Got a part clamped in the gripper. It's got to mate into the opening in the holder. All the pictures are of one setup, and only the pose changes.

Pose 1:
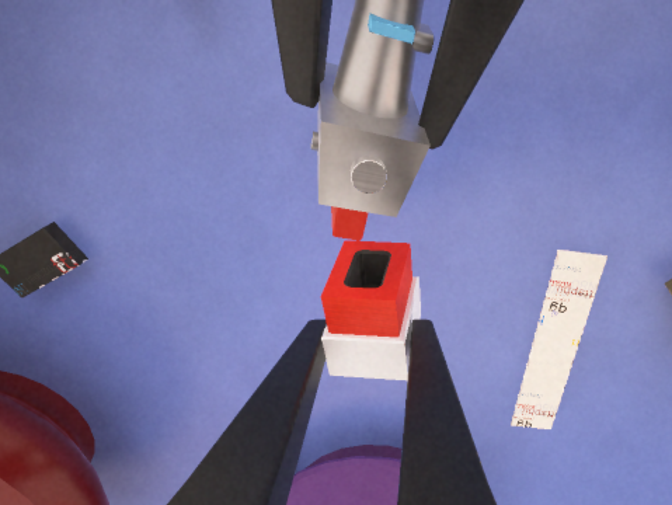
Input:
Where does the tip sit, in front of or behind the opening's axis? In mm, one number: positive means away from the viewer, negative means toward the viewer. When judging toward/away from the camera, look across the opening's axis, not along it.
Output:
-3
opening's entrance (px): (368, 268)
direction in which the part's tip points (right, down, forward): [-0.29, 0.70, 0.65]
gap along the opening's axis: 14 mm

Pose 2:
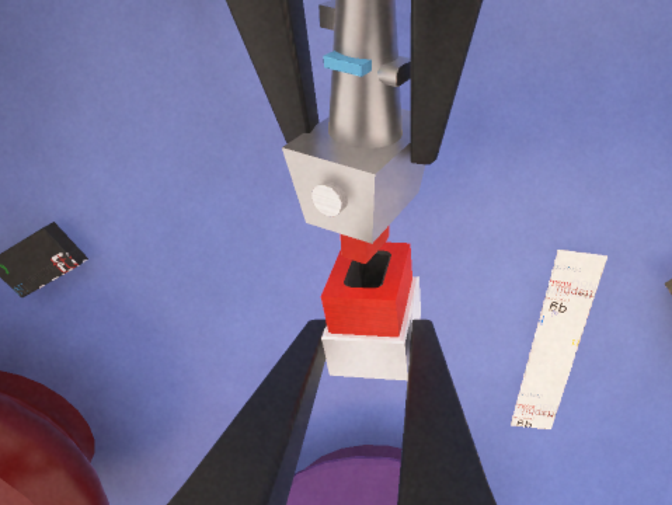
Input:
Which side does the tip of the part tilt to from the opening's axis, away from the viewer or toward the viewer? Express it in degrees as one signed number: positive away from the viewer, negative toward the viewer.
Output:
+2
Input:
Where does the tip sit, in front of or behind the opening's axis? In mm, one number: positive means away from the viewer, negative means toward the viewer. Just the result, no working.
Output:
-2
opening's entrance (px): (368, 268)
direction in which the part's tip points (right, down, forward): [-0.10, 0.71, 0.70]
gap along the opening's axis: 7 mm

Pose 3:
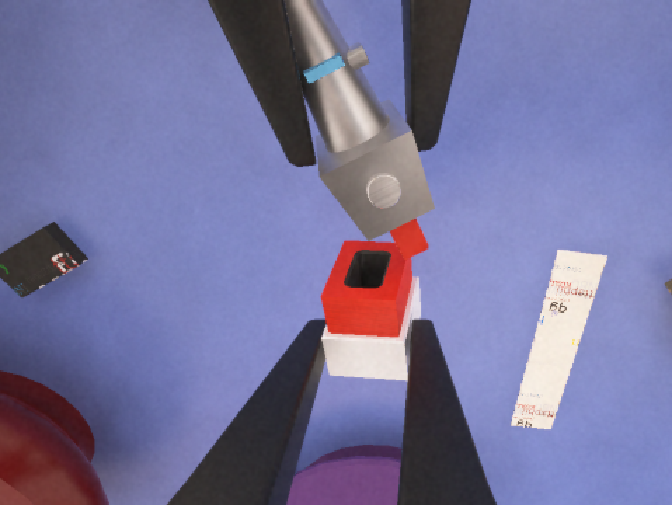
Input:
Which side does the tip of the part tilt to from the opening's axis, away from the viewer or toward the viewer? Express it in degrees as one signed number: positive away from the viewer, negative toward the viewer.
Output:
-6
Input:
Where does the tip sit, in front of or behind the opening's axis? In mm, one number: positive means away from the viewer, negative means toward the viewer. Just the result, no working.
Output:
-2
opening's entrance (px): (368, 268)
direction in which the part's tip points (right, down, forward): [0.38, 0.70, 0.60]
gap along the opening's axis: 7 mm

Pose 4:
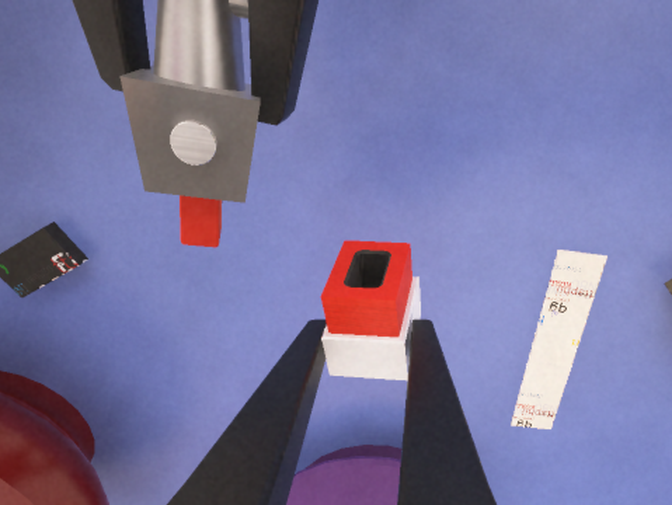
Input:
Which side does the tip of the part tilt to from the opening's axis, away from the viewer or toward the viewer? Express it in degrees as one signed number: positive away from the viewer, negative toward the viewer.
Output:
-12
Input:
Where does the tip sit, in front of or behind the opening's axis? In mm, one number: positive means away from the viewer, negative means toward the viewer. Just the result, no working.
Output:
-8
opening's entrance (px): (368, 268)
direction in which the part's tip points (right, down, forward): [-0.20, 0.87, 0.45]
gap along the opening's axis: 20 mm

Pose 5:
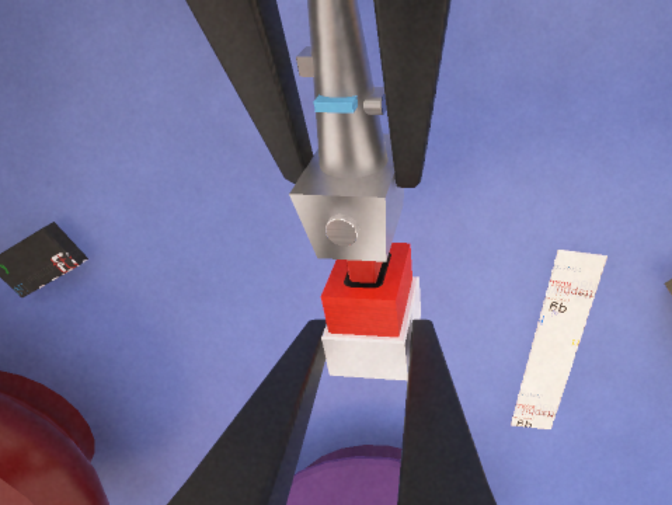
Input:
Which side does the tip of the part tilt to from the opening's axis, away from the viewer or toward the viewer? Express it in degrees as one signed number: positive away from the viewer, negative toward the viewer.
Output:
0
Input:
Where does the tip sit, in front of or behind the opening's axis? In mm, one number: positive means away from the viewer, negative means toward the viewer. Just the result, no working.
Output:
0
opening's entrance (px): (368, 268)
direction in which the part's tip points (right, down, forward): [0.01, 0.72, 0.69]
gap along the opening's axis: 0 mm

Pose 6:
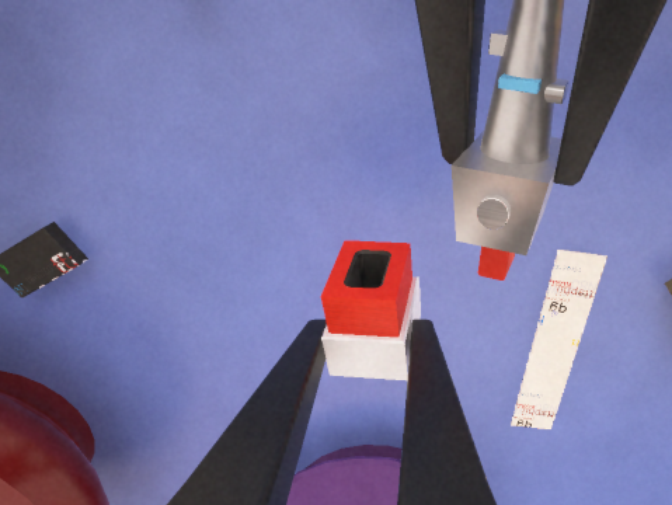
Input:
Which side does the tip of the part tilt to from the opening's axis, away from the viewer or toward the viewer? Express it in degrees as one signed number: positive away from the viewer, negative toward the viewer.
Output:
-6
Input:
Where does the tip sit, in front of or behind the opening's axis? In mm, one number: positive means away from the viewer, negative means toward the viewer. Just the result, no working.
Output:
-4
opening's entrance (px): (368, 268)
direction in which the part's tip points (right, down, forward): [-0.07, 0.79, 0.61]
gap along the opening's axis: 2 mm

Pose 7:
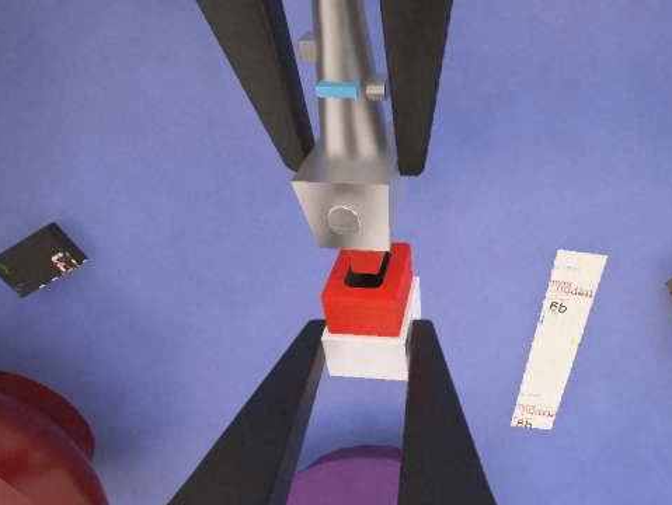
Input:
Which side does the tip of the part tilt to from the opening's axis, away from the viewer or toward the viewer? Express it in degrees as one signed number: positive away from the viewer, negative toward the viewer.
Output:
0
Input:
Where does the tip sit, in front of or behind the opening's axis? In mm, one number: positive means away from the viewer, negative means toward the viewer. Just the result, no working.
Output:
0
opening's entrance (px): (368, 268)
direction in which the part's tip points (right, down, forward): [0.01, 0.72, 0.69]
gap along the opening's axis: 2 mm
